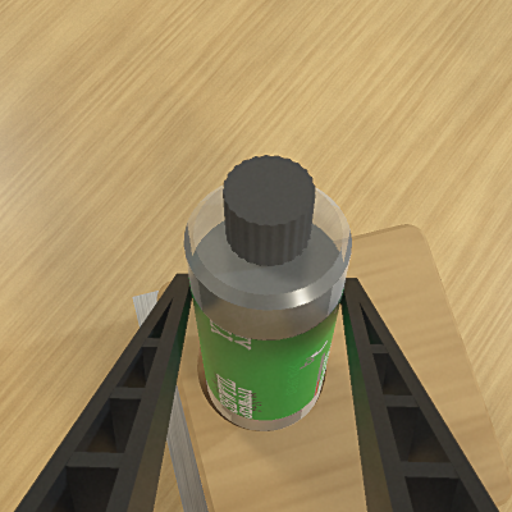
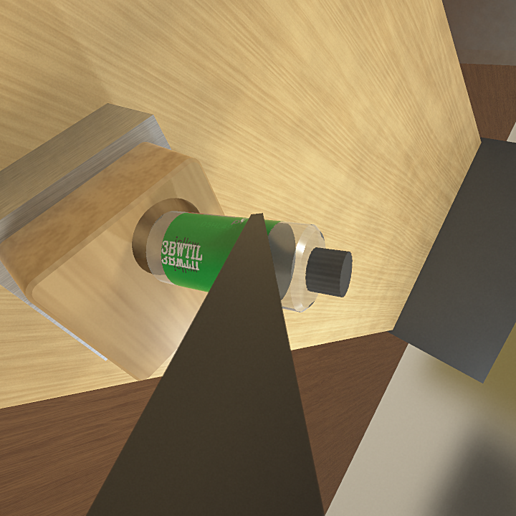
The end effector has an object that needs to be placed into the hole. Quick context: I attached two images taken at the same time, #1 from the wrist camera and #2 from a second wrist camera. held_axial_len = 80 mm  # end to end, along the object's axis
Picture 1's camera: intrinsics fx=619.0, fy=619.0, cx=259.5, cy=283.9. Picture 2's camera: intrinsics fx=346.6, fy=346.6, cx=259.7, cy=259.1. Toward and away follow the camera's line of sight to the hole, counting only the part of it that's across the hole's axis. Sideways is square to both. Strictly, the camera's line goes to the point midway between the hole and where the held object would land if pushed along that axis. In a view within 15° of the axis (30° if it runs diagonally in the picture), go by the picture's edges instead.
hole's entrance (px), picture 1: (262, 364)
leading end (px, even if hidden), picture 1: (264, 378)
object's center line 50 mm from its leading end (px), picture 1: (266, 282)
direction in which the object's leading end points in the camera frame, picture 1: [-0.01, 0.54, 0.84]
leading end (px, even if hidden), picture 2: (169, 246)
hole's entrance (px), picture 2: (170, 237)
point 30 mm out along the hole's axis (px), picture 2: (210, 262)
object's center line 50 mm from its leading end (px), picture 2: (269, 262)
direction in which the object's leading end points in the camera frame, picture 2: [-0.88, -0.14, 0.45]
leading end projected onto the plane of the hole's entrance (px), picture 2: (162, 241)
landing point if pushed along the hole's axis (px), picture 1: (261, 380)
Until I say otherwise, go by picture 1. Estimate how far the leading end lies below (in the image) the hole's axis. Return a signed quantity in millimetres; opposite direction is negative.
4.5
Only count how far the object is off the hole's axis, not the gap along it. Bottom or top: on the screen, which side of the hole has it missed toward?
bottom
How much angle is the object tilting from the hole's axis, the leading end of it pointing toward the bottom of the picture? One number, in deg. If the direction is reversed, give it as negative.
18
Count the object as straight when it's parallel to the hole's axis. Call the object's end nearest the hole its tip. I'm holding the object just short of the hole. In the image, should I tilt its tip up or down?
Up
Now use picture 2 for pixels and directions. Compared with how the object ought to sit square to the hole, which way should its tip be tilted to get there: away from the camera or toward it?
Away from the camera
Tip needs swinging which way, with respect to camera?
Away from the camera.
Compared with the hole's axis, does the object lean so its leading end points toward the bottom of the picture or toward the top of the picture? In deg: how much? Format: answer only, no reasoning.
down, 18°
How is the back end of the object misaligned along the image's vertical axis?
Tilted up
